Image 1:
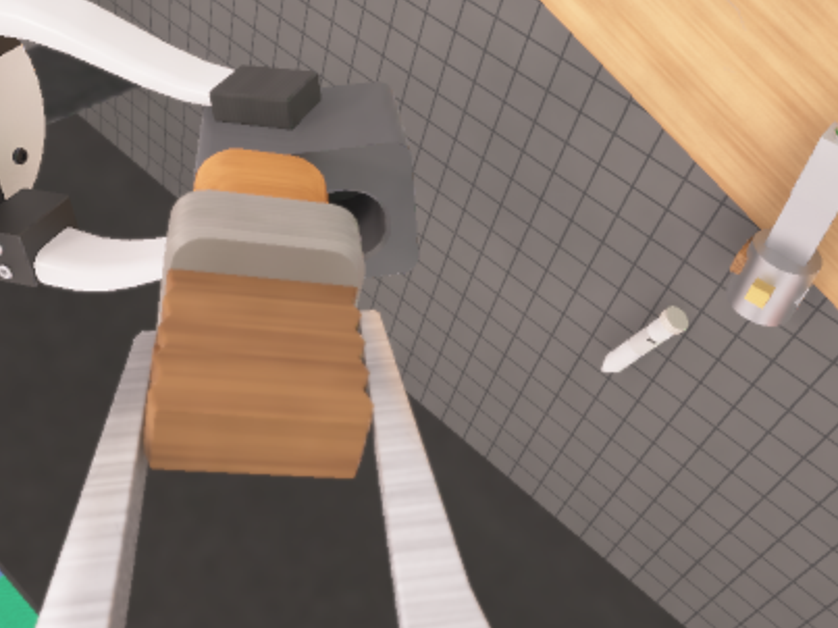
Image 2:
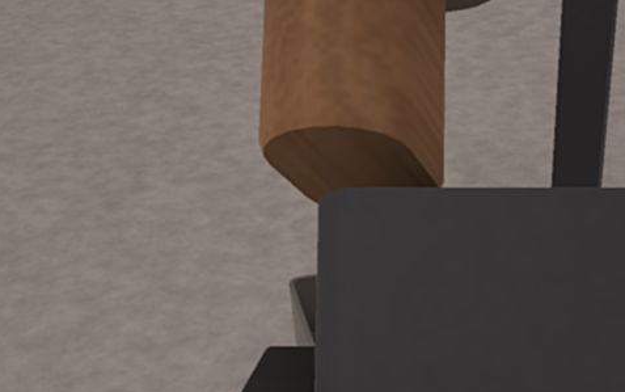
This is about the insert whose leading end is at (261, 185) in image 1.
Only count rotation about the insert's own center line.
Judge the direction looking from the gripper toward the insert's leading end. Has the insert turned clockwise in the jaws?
Yes
